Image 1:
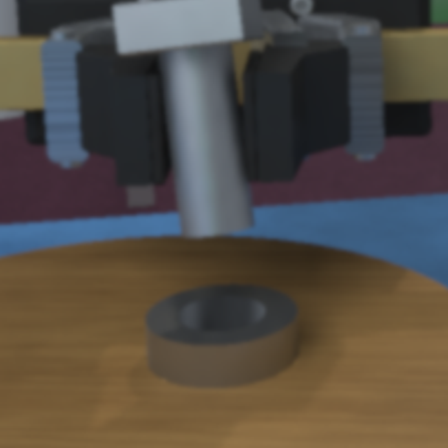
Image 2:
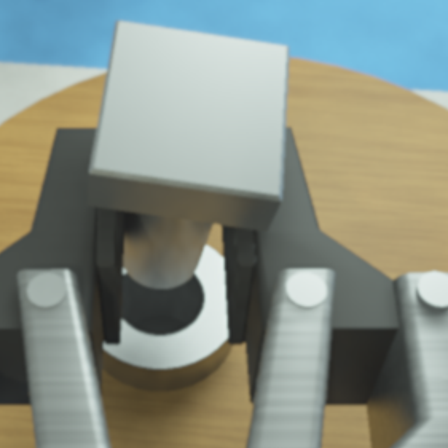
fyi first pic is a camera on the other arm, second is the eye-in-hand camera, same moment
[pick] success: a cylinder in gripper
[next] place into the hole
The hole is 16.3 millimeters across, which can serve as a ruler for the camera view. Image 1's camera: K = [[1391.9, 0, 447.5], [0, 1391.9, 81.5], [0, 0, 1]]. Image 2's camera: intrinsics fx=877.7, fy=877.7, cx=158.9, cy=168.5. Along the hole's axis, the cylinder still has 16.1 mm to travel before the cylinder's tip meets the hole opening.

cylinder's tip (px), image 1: [218, 230]
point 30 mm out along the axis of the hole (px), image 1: [214, 161]
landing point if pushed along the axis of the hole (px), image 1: [222, 310]
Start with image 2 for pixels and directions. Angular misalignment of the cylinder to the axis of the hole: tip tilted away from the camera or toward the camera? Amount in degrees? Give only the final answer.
away, 12°
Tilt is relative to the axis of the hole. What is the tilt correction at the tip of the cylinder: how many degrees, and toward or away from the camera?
12° toward the camera
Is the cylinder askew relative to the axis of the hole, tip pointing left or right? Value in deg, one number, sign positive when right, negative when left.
-6
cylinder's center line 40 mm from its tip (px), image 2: [191, 120]
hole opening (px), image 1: [221, 313]
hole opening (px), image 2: [160, 296]
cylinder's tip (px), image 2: [160, 249]
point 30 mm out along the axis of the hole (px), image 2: [159, 188]
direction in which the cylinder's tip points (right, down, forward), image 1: [0.12, 0.99, 0.04]
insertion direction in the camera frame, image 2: [0.00, 0.66, 0.75]
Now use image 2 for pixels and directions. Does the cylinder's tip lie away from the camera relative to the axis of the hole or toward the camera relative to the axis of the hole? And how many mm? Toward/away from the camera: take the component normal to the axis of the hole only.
toward, 1.4 mm
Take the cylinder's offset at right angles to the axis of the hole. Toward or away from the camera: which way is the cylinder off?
Toward the camera
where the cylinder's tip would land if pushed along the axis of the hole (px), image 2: [160, 303]
